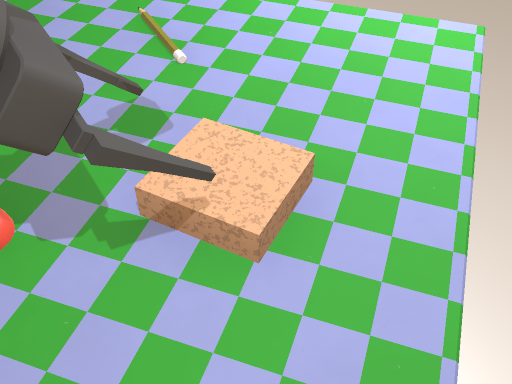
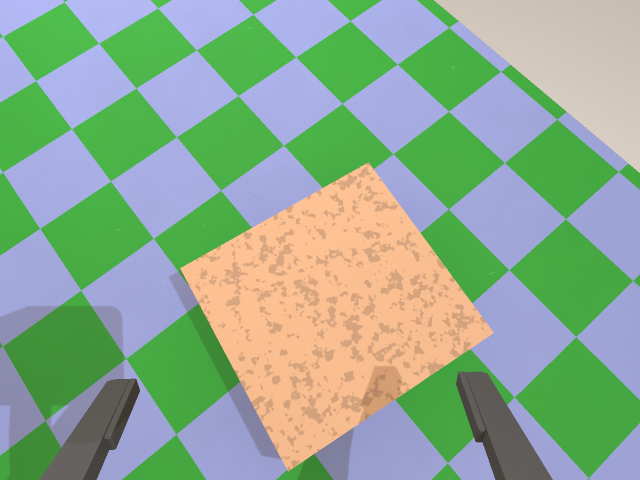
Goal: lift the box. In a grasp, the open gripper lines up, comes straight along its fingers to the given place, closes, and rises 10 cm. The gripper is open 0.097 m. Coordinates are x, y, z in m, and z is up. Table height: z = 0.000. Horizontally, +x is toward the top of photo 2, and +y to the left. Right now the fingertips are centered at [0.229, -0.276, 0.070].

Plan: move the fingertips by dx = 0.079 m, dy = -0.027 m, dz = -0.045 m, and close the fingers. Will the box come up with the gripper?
No.

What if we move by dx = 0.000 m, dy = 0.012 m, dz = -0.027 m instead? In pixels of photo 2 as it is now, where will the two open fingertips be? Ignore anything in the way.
[135, 386] and [402, 380]

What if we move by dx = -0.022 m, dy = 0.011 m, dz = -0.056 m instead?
[157, 443] and [397, 439]
